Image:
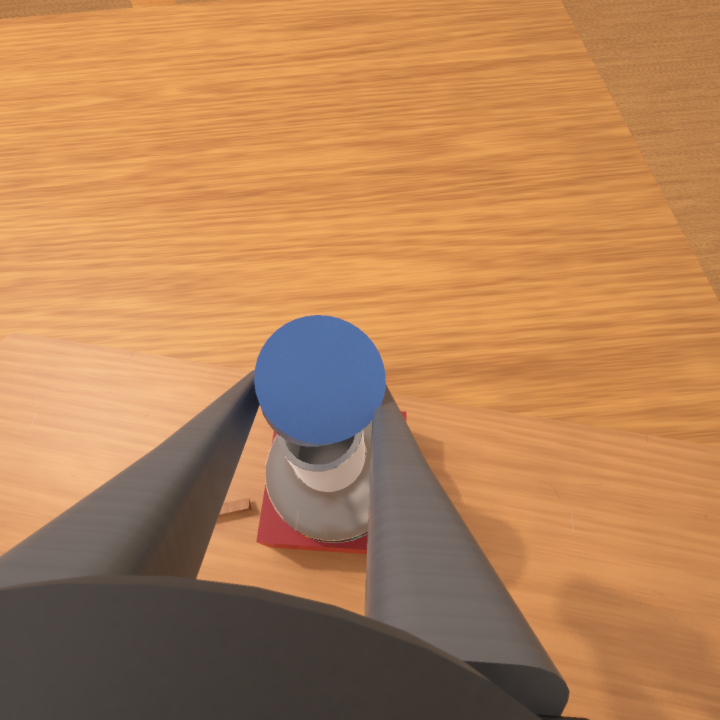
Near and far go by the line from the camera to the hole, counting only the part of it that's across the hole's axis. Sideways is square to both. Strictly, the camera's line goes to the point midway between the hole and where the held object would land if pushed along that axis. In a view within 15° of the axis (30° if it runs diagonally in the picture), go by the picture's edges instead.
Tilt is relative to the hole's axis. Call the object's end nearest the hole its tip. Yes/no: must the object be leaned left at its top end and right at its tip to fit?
yes
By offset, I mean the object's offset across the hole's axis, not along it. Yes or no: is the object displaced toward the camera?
Yes
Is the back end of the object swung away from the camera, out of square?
No
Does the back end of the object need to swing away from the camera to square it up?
Yes
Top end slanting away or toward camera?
toward
